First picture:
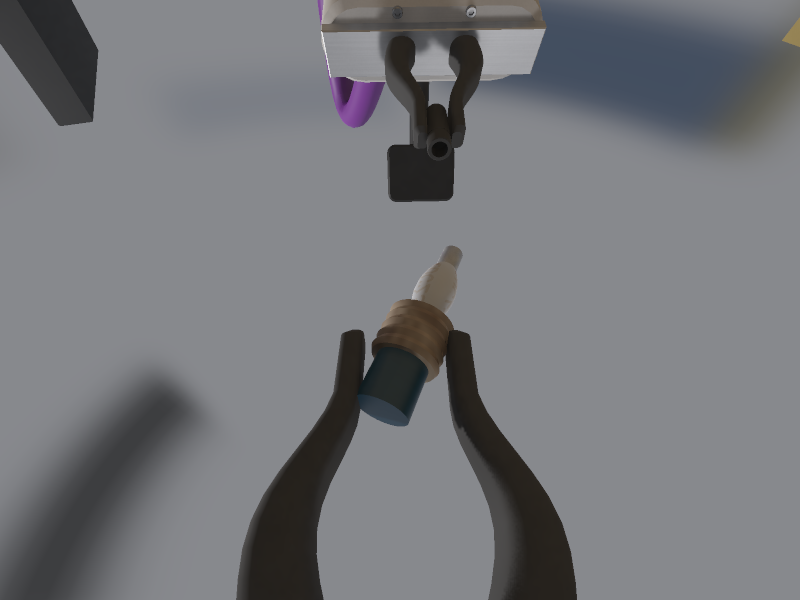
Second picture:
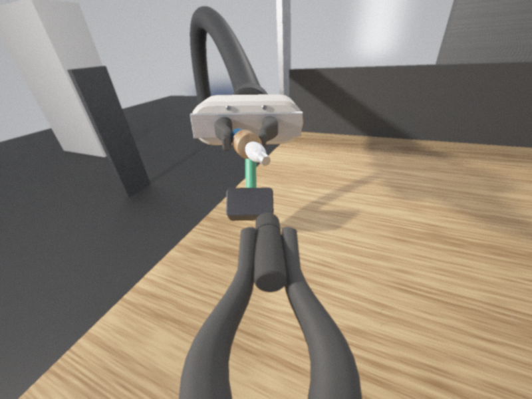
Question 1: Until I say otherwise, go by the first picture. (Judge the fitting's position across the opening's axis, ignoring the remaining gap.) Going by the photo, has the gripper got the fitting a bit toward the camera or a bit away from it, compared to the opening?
A bit away from the camera, 3.2 mm.
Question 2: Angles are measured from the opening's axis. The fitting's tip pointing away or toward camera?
away
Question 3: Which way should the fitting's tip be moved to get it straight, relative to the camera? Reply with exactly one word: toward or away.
toward
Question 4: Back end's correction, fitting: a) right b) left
a
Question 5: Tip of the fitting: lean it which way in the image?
Left
